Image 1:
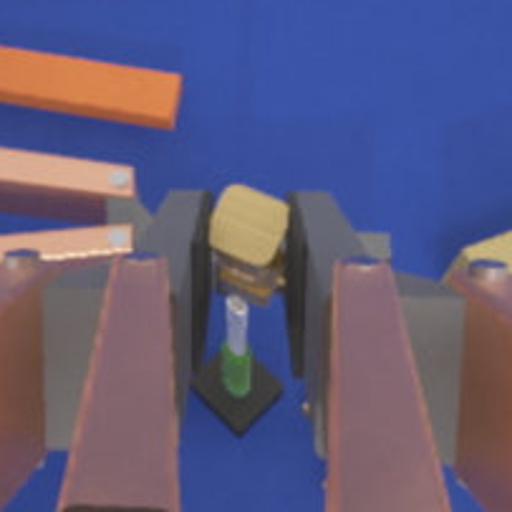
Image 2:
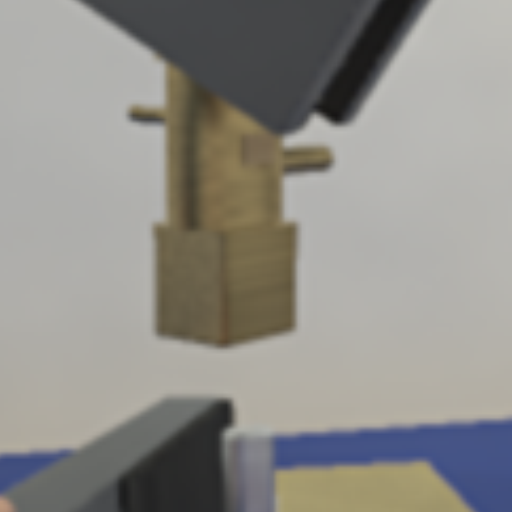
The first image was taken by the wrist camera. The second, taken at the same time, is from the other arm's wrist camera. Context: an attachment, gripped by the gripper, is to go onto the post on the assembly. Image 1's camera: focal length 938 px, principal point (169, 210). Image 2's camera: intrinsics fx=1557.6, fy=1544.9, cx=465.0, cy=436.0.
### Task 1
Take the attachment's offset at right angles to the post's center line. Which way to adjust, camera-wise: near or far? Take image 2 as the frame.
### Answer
Near.
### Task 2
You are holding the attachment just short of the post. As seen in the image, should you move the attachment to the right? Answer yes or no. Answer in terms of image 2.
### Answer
Yes
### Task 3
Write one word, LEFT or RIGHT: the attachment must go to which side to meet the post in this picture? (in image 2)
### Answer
RIGHT
